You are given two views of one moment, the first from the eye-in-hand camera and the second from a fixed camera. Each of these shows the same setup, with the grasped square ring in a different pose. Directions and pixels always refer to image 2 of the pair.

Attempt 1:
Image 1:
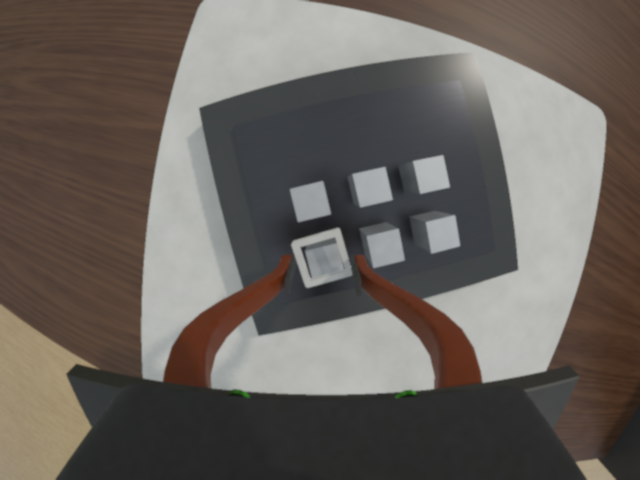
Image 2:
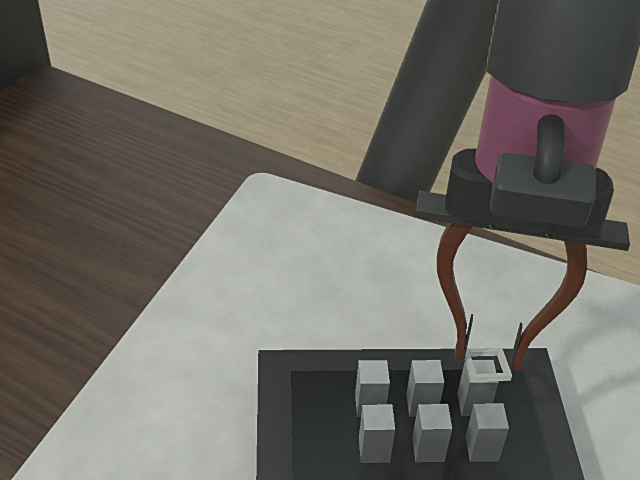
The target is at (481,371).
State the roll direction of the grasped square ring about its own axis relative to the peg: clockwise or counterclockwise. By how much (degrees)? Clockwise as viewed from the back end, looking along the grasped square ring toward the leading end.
Counterclockwise, 3°
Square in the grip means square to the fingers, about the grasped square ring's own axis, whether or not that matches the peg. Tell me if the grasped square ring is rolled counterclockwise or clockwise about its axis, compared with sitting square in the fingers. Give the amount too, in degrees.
Counterclockwise, 17°
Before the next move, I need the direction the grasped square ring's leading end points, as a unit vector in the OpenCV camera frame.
[-0.05, 0.80, 0.60]

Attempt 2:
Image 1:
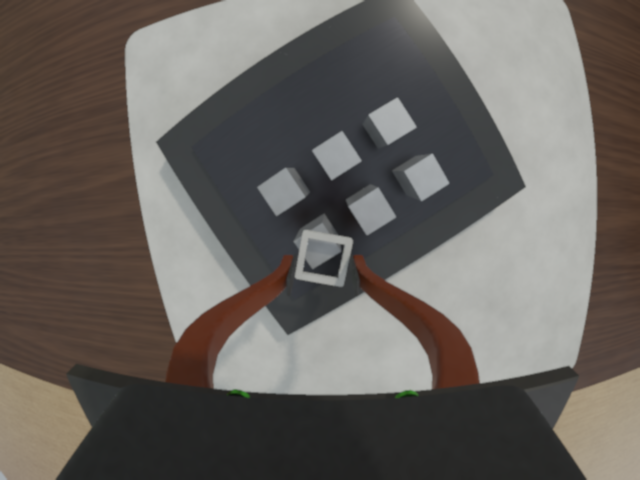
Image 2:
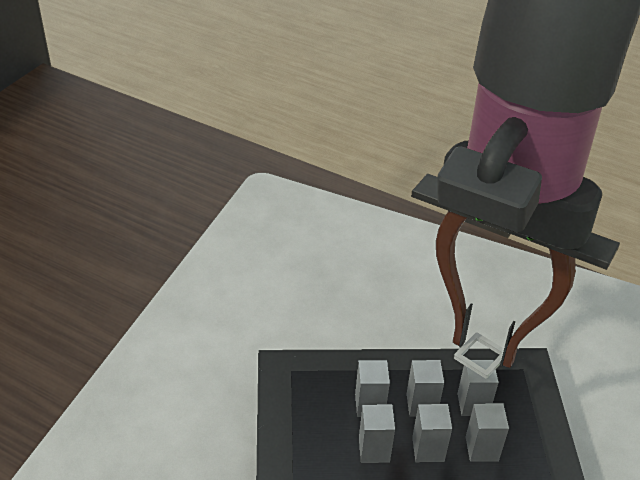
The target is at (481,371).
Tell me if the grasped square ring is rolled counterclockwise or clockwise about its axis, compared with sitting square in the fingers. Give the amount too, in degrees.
Clockwise, 10°
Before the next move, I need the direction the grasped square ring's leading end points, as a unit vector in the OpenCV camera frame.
[0.01, 0.72, 0.69]

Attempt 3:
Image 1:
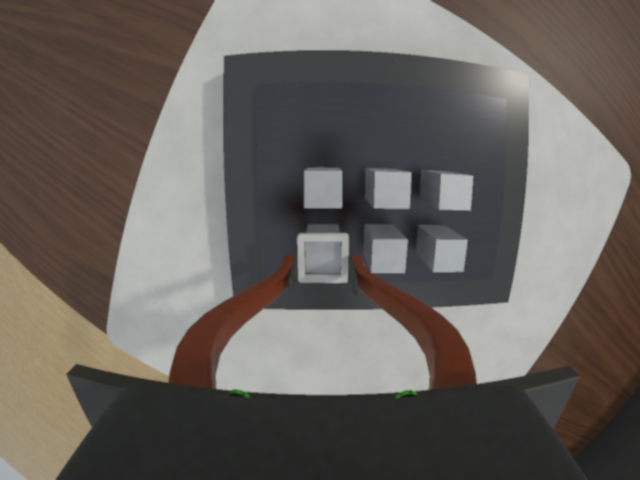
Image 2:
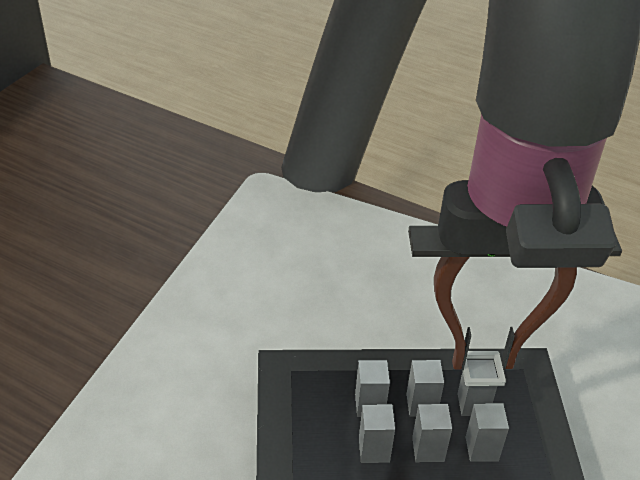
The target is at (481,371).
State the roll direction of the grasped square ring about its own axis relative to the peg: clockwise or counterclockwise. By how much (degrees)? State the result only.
0°
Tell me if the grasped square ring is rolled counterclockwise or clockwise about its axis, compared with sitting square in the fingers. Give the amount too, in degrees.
0°
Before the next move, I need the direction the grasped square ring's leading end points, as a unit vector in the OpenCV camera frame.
[-0.03, 0.73, 0.69]

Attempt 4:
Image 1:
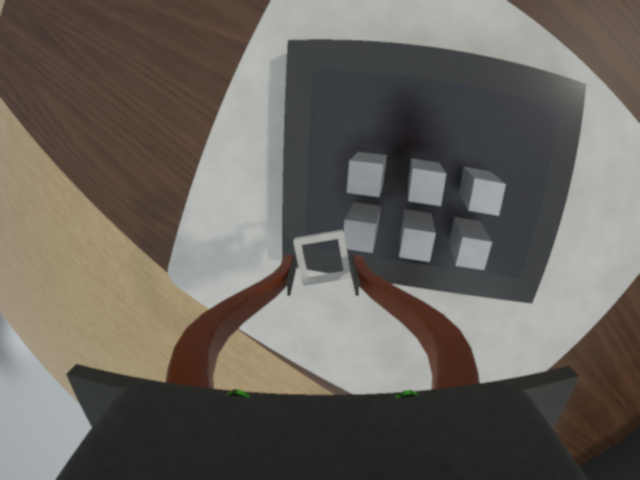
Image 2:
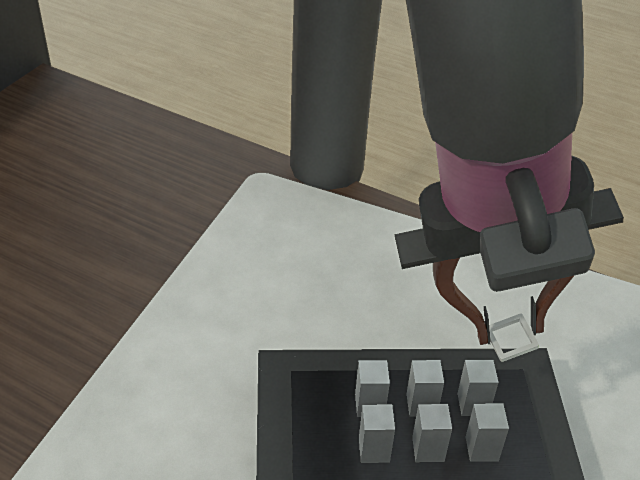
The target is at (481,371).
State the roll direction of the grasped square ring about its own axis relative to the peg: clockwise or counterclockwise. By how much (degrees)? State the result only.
Counterclockwise, 14°
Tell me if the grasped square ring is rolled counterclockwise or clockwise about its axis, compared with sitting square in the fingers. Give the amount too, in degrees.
Counterclockwise, 10°
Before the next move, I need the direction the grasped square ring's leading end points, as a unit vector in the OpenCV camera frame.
[0.19, 0.59, 0.78]

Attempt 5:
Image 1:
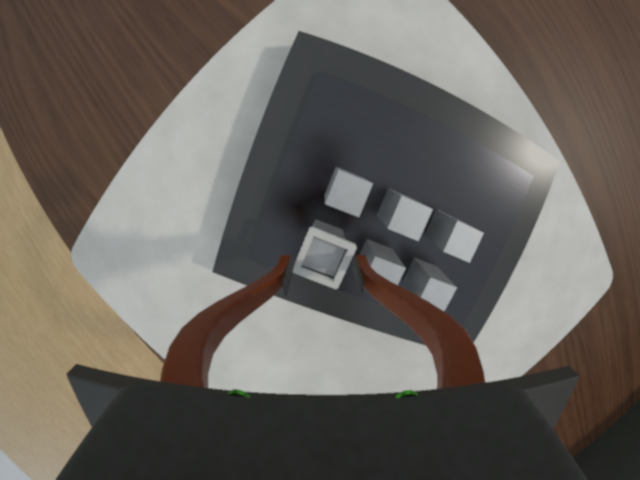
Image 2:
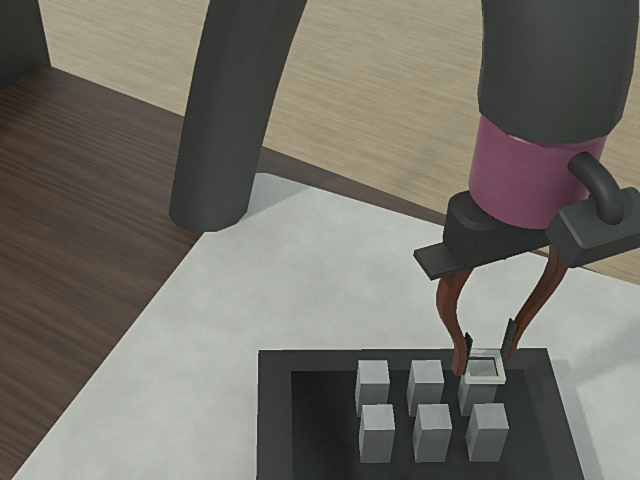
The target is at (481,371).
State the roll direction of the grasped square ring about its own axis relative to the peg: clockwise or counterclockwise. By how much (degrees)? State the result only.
Clockwise, 1°
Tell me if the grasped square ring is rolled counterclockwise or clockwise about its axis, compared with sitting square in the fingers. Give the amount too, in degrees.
Clockwise, 22°
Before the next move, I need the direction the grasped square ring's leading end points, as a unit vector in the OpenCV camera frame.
[-0.03, 0.73, 0.69]

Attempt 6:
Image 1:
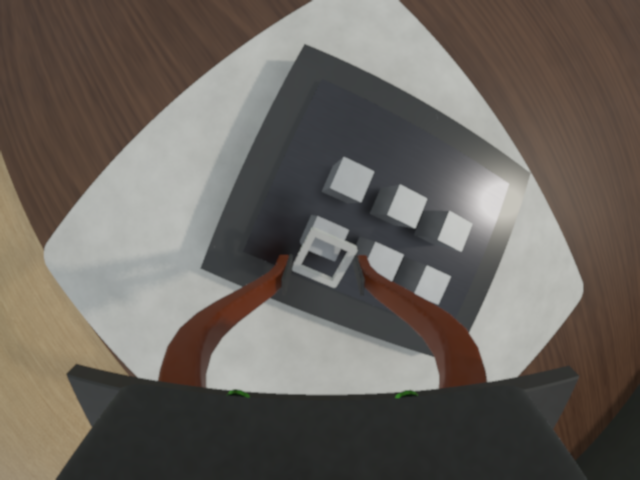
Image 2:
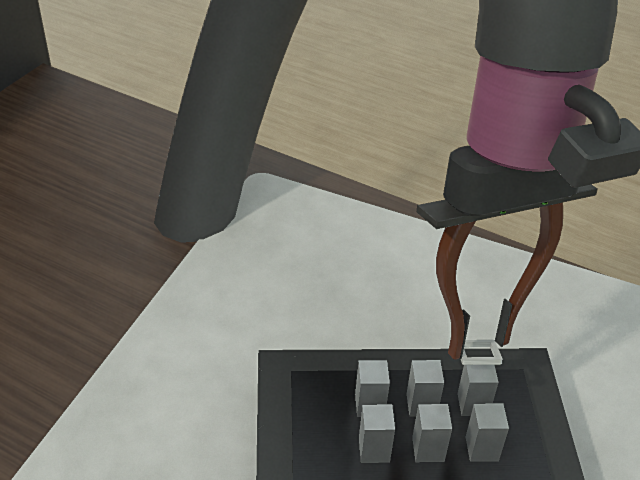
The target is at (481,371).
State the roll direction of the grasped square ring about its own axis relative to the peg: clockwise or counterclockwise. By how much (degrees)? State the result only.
Clockwise, 1°
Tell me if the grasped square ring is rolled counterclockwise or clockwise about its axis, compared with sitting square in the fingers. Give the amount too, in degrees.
Clockwise, 26°
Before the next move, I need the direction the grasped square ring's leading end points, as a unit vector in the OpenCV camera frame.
[0.00, 0.92, 0.39]
